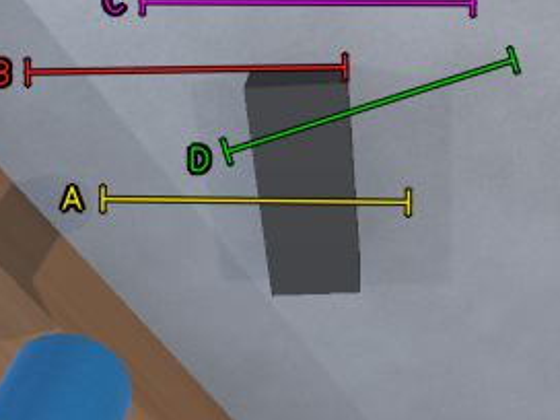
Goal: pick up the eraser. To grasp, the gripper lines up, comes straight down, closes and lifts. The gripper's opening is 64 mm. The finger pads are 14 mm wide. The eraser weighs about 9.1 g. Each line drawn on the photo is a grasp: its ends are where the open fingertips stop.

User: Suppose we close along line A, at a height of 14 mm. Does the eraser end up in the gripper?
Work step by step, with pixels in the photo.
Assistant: Open fingertips: (102, 199) and (408, 202)
Way in: clear.
Between the pads: nothing. They close 3 mm short of it.
Answer: No
